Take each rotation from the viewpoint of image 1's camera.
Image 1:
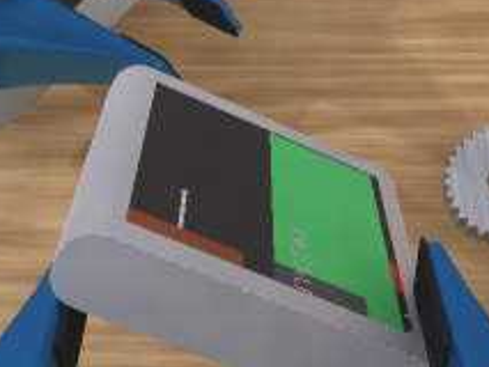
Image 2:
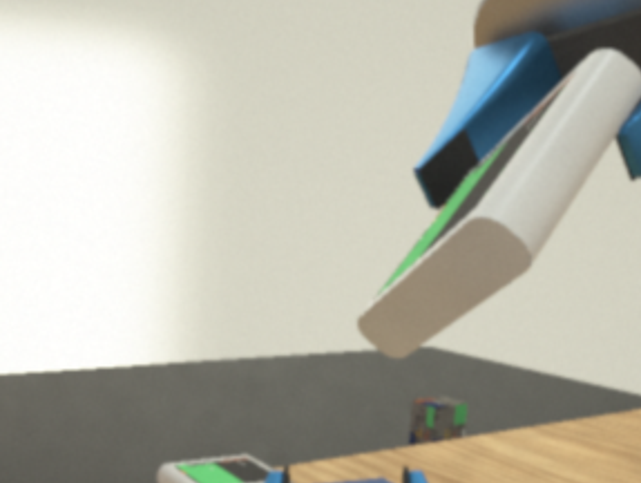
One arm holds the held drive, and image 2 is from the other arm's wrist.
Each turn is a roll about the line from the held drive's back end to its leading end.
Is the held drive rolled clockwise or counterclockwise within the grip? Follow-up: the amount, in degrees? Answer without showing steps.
clockwise, 26°
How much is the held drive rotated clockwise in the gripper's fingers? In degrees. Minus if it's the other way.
26
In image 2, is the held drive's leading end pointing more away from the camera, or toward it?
toward
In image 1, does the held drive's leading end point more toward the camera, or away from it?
away
